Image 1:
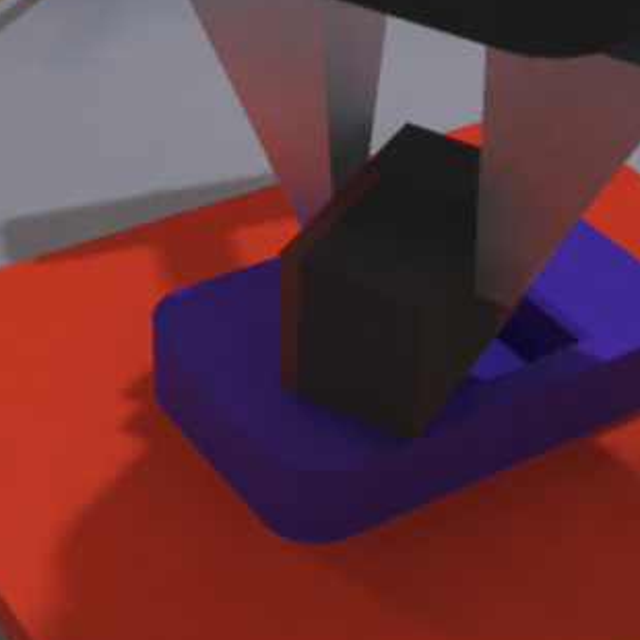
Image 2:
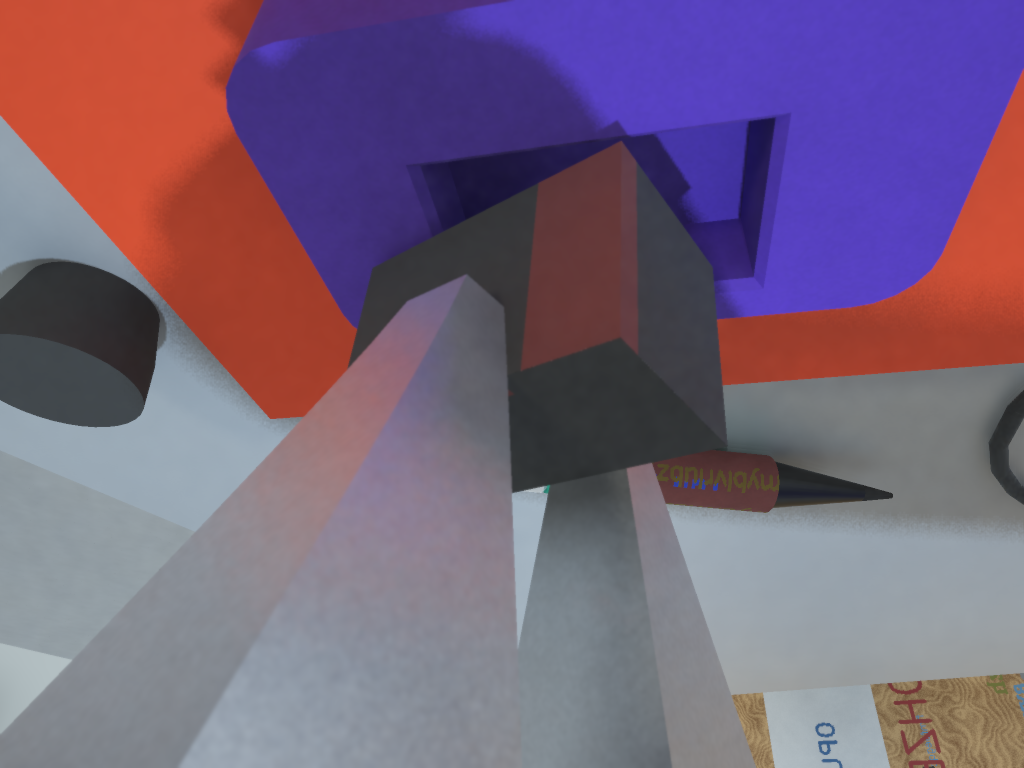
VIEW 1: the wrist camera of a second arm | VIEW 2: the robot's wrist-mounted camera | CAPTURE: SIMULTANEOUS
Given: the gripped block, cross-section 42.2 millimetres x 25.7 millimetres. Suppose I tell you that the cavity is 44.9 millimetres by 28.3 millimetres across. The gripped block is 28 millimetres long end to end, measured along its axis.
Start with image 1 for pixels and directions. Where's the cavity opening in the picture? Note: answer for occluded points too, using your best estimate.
(436, 331)
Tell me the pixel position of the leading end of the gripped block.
(404, 342)
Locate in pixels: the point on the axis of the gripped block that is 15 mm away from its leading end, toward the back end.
(410, 274)
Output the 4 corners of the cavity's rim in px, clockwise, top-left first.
(288, 327), (485, 257), (583, 335), (380, 416)
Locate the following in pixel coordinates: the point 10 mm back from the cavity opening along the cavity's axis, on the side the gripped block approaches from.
(442, 285)
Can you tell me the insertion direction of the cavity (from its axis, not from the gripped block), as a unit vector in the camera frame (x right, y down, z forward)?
[-0.05, 0.72, 0.69]
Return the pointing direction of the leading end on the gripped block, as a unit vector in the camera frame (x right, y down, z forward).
[-0.02, 0.68, 0.74]
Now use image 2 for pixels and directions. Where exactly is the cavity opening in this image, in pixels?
(599, 232)
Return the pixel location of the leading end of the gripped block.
(537, 267)
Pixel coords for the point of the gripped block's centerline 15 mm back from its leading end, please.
(529, 352)
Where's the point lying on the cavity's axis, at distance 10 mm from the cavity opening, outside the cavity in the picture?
(602, 284)
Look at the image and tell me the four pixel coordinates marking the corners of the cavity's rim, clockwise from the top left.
(418, 172), (777, 124), (755, 283), (469, 311)
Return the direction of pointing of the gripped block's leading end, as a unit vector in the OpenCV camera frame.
[0.09, -0.85, 0.52]
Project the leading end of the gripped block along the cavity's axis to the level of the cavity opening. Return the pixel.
(537, 253)
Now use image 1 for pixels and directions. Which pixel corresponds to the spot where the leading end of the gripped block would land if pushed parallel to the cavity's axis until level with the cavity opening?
(403, 355)
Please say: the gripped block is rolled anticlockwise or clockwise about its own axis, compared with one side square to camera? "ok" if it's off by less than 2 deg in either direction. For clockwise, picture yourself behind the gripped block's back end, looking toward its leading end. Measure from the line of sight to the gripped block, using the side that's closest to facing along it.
clockwise
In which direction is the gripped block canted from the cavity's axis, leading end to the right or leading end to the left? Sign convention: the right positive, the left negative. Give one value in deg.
1
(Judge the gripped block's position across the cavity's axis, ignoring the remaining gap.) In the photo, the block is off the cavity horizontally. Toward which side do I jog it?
The right side
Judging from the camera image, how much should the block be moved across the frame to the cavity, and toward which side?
5 mm toward the right
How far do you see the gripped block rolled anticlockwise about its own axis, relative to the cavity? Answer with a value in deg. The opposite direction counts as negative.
26
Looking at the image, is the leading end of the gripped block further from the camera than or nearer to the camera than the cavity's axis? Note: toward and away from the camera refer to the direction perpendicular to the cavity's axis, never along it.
nearer
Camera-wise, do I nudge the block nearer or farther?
farther
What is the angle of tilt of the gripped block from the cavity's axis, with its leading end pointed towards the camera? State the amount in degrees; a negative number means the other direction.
-4
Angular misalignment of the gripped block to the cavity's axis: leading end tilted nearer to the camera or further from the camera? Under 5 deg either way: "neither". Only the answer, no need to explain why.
neither
